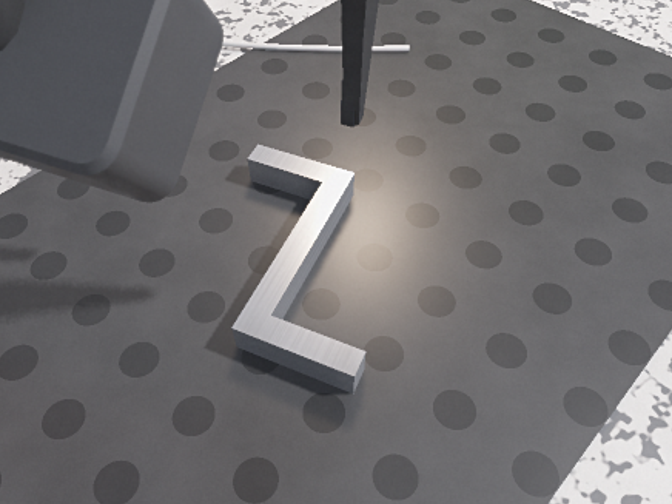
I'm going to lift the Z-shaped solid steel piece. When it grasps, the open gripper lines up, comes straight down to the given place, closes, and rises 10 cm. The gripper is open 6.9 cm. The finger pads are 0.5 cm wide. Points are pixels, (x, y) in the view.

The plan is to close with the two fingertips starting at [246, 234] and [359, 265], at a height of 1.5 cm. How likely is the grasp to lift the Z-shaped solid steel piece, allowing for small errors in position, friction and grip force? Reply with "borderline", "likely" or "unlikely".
likely
